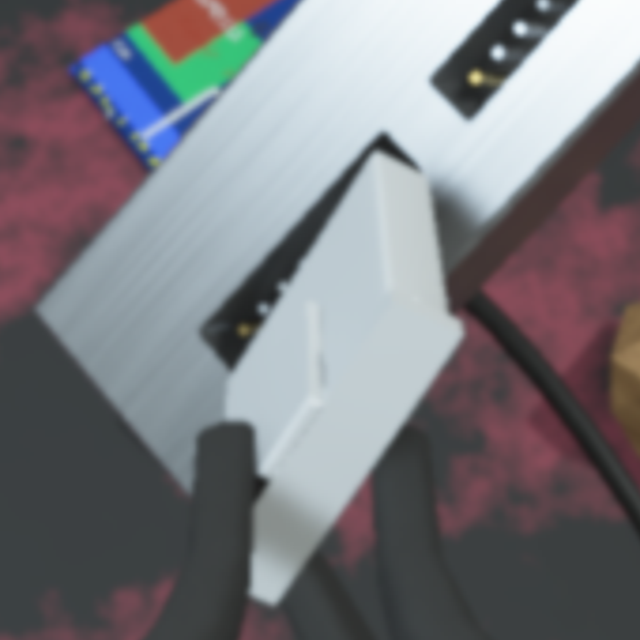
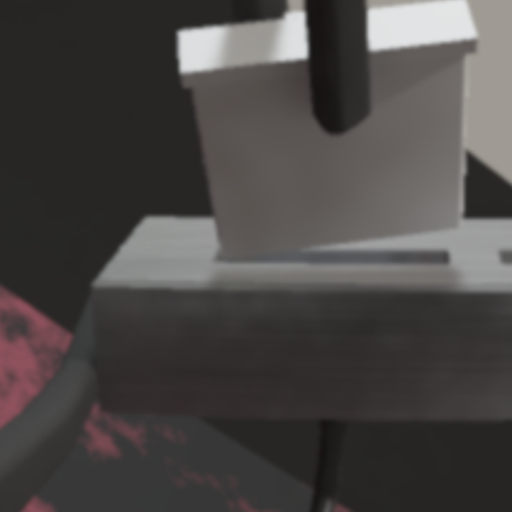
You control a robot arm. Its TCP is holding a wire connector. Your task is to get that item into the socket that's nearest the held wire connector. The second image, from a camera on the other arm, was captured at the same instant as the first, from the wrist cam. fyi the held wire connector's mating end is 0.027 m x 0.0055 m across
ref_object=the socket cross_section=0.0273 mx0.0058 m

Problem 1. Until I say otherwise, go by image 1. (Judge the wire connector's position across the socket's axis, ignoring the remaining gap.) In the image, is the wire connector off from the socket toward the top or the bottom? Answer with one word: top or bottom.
bottom
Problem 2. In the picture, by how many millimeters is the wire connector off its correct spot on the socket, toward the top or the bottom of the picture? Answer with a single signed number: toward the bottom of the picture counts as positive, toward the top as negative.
+2.8 mm
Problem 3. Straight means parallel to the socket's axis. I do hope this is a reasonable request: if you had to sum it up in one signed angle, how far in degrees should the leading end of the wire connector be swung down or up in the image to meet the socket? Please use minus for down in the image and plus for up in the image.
-28°
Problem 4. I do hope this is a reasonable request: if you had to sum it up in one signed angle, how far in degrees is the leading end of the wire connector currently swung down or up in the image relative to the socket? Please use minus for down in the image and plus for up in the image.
+28°
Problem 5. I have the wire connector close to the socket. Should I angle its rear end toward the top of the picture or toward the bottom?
Top
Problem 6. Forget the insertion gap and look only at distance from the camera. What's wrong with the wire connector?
Too close to the camera.
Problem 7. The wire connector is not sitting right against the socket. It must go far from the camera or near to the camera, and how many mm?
Far from the camera, by 3.5 mm.
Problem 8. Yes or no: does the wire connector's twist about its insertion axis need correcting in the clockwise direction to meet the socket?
Yes
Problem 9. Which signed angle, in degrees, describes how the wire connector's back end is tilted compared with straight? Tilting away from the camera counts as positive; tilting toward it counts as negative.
-21°
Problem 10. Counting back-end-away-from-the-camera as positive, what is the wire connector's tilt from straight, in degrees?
-21 degrees
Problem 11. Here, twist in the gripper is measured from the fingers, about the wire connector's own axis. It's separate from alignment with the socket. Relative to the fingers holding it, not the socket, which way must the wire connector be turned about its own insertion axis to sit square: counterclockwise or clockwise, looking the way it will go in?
Counterclockwise
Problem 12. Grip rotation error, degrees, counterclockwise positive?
-28°
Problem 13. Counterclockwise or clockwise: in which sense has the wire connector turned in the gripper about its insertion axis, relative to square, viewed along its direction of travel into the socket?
Clockwise
